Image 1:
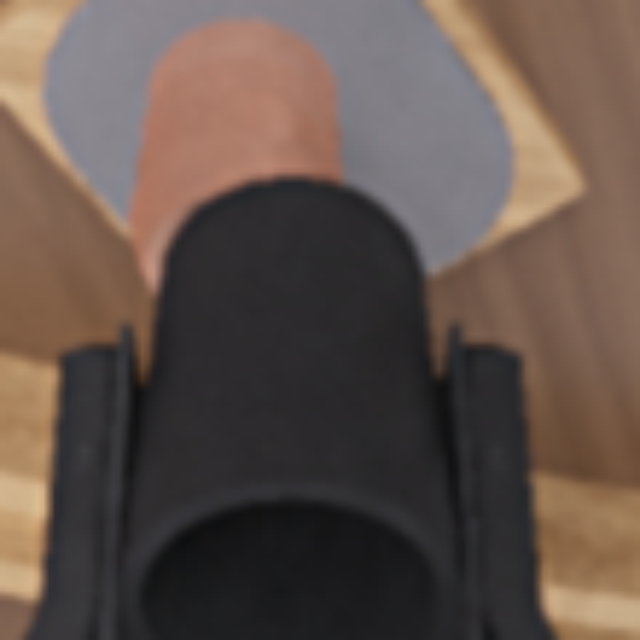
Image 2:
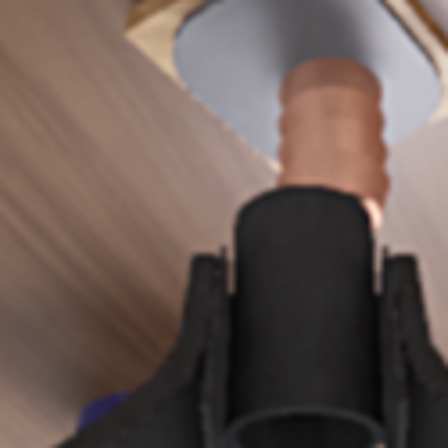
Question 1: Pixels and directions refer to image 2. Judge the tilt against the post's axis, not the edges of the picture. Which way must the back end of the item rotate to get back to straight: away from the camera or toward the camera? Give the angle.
Toward the camera, 2°

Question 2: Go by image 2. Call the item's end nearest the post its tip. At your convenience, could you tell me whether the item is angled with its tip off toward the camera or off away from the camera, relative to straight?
Toward

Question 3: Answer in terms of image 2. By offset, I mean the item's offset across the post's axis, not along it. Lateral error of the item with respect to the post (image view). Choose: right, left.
Left
